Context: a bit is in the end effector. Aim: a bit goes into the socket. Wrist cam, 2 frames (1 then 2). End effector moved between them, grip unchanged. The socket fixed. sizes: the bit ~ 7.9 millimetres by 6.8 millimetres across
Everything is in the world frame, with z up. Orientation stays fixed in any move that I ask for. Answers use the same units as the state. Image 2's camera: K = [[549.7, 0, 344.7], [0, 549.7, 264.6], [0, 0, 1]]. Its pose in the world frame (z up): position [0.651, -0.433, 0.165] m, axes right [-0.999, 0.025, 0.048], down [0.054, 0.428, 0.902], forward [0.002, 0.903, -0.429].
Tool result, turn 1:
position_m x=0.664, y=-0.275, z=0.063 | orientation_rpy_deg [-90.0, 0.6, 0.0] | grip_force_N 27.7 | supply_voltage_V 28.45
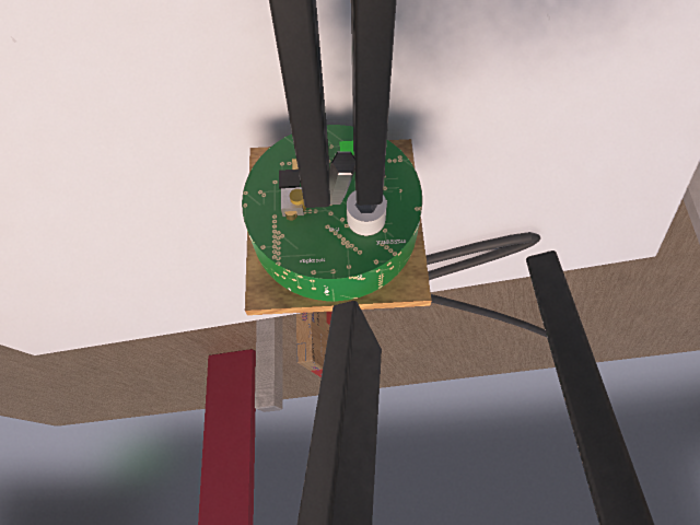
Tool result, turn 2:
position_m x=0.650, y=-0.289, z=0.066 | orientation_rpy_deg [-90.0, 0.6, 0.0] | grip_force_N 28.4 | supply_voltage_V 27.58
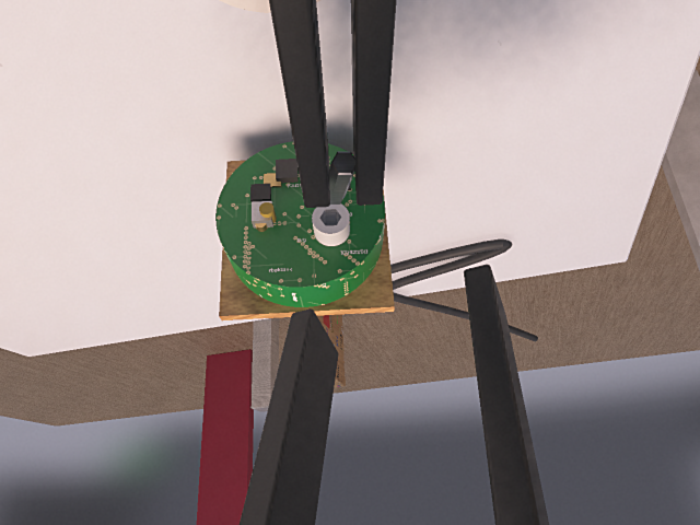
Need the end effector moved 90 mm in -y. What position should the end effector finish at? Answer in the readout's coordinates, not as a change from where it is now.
x=0.650, y=-0.379, z=0.066
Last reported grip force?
28.4 N
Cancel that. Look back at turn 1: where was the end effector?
x=0.664, y=-0.275, z=0.063
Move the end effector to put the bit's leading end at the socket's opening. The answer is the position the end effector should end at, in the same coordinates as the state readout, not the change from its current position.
x=0.652, y=-0.271, z=0.065
